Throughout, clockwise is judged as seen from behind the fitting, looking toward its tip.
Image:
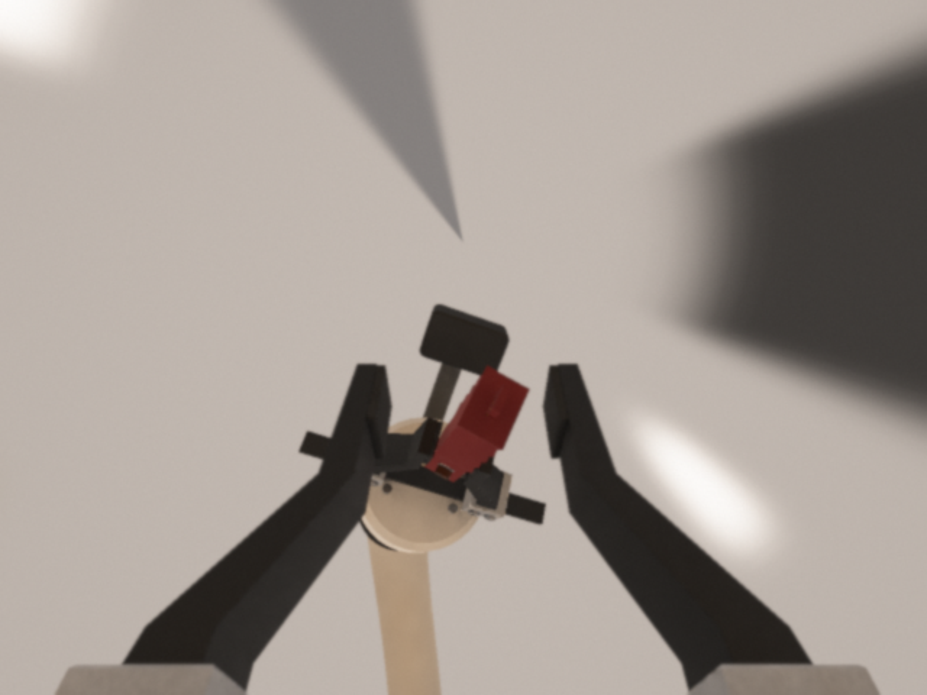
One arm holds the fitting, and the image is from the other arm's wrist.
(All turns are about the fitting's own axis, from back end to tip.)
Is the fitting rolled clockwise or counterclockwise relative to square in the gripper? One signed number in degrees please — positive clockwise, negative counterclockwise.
-11
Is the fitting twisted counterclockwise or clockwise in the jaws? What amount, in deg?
11 degrees counterclockwise
